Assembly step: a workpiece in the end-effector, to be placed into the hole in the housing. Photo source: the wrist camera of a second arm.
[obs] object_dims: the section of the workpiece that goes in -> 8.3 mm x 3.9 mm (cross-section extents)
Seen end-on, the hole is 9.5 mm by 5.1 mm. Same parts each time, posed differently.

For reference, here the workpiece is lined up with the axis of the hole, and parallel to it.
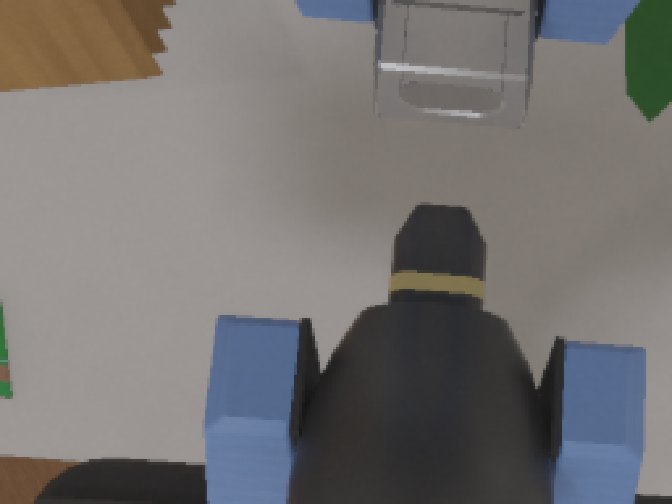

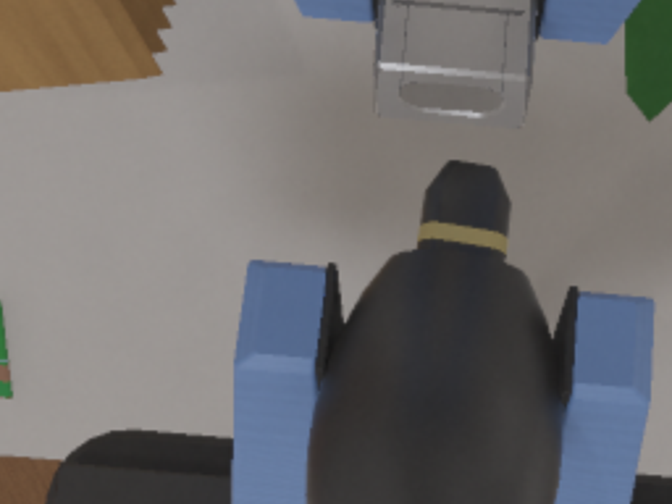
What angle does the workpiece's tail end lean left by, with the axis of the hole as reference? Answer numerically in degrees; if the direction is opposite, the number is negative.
3

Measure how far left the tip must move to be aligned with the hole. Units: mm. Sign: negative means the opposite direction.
2.4

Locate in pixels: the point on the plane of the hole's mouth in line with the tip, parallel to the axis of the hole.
(475, 124)

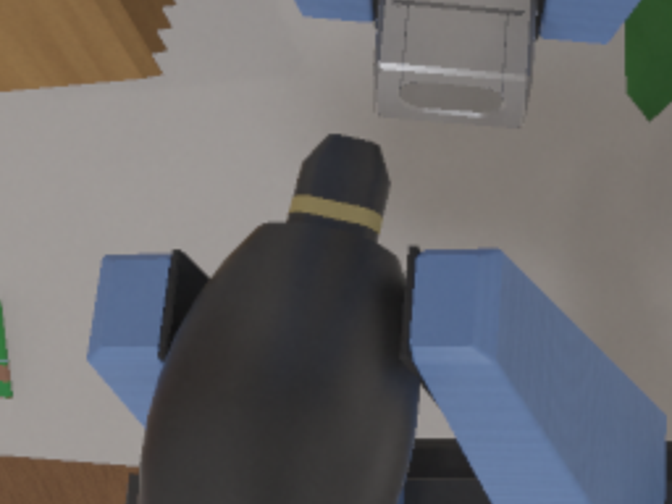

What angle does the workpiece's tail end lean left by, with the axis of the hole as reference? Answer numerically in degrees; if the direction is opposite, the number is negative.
8

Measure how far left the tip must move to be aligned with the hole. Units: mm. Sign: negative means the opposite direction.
-8.5

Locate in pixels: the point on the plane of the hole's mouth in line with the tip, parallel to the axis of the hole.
(358, 97)
